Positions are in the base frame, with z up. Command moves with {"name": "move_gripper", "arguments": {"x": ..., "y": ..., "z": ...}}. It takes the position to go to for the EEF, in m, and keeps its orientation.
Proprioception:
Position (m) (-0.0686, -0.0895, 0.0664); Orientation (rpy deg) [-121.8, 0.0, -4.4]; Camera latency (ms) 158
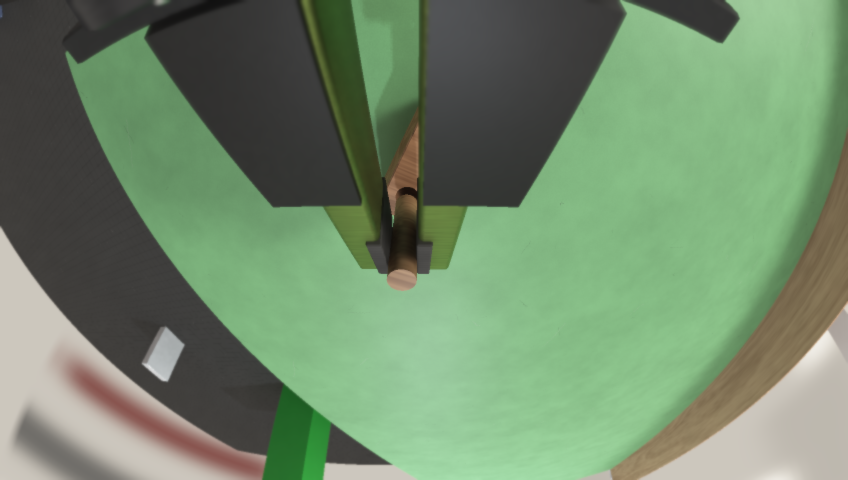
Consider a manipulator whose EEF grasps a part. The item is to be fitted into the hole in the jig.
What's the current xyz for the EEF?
(-0.0686, -0.0895, 0.0664)

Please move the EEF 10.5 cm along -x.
{"name": "move_gripper", "arguments": {"x": -0.1736, "y": -0.0895, "z": 0.0664}}

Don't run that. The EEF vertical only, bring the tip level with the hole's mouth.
{"name": "move_gripper", "arguments": {"x": -0.0686, "y": -0.0895, "z": 0.0605}}
